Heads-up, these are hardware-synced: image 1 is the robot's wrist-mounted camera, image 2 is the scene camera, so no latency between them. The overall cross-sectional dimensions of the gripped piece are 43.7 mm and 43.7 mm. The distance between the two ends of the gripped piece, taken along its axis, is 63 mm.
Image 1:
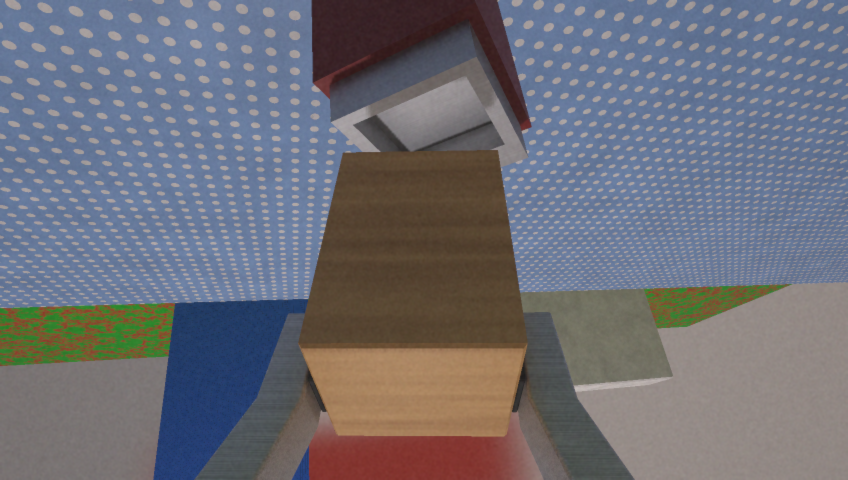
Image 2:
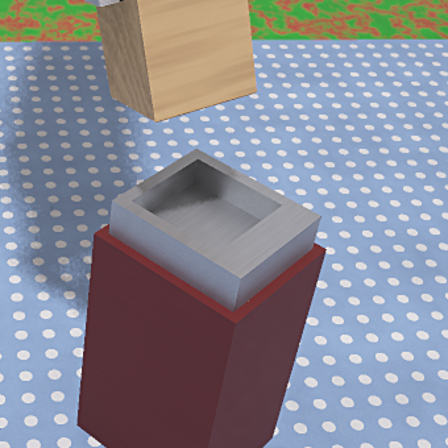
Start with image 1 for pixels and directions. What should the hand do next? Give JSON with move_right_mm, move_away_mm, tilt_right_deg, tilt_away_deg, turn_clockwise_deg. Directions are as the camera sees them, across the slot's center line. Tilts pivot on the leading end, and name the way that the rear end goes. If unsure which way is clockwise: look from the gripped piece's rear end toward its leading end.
{"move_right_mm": 7.2, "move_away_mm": 19.3, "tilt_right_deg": 6, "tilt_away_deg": 19, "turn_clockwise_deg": -25}

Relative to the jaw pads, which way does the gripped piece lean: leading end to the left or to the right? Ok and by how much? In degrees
0 degrees
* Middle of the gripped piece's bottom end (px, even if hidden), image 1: [422, 207]
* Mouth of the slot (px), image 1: [433, 135]
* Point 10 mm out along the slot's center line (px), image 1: [436, 156]
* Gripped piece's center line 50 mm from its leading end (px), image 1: [418, 346]
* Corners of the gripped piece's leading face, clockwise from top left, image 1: [346, 153], [494, 150], [485, 251], [364, 252]
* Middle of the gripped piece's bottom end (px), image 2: [181, 95]
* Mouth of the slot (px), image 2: [207, 203]
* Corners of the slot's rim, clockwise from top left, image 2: [131, 200], [197, 158], [282, 205], [217, 252]
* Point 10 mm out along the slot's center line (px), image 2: [210, 183]
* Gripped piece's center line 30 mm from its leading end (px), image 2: [171, 22]
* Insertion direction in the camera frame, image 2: [-0.06, 0.77, 0.64]
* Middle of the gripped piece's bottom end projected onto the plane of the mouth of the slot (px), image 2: [169, 180]
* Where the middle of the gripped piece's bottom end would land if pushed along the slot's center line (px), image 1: [409, 104]

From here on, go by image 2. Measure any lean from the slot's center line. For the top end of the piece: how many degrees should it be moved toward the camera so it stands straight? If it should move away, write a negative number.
+12°

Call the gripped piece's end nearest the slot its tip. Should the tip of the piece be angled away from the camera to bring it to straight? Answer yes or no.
yes
